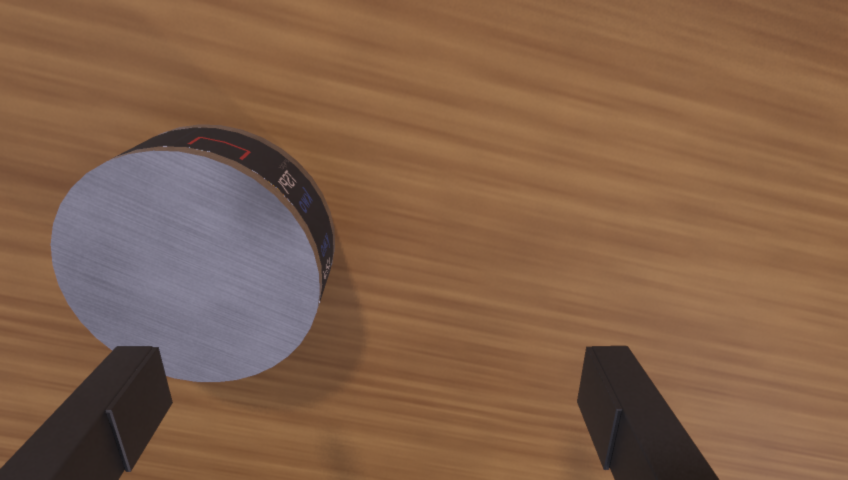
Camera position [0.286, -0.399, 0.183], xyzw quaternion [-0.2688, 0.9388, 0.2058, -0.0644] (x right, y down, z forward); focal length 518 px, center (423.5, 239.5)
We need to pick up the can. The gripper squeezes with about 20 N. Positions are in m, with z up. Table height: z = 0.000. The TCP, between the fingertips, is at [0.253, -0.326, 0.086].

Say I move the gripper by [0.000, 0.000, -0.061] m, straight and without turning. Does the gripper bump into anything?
Yes

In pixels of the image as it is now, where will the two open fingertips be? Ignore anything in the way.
[245, 256] and [530, 257]

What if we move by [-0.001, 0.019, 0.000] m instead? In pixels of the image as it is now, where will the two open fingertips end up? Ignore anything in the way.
[141, 429] and [533, 428]

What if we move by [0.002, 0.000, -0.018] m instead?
[190, 327] and [556, 327]
